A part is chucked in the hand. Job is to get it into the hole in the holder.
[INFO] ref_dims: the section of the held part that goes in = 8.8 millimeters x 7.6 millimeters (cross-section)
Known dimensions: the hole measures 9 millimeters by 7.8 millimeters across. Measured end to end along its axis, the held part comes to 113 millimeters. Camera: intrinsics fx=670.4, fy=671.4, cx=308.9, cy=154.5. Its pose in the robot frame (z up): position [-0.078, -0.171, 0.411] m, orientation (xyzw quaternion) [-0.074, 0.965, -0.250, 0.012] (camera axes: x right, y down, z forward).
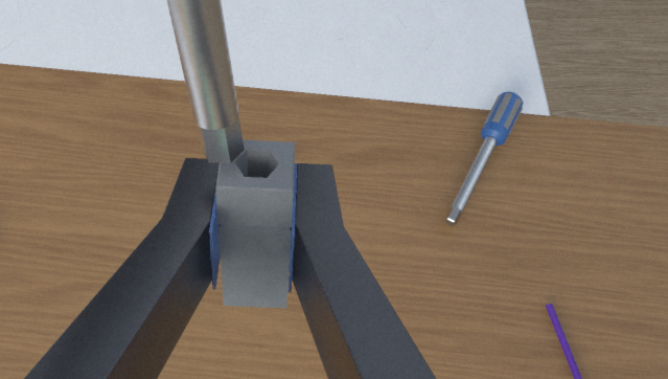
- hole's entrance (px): (256, 163)
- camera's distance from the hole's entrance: 13.7 cm
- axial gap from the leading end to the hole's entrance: 1.6 mm
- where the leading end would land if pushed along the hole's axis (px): (223, 156)
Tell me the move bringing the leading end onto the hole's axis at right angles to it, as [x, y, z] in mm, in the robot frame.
[-7.0, 0.5, 0.1]
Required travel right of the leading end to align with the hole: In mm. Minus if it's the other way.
+6.7
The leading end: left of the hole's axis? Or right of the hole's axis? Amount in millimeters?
left, 6.7 mm
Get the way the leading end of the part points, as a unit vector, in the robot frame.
[-0.10, 0.26, -0.96]
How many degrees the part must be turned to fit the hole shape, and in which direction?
4° counterclockwise
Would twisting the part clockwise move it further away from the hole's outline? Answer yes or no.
Yes
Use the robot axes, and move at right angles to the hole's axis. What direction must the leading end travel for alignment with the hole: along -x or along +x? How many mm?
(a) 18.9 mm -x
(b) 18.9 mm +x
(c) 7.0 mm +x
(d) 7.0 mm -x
d
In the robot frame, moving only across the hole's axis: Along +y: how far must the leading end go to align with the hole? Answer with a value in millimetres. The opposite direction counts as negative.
+0.5
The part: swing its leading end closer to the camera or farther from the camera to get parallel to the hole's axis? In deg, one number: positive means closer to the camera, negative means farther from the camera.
-1
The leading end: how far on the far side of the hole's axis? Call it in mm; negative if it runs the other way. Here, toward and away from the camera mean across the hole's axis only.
+2.1
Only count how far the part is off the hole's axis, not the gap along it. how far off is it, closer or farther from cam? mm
farther, 2.1 mm
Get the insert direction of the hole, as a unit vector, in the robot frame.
[0.00, 0.27, -0.96]
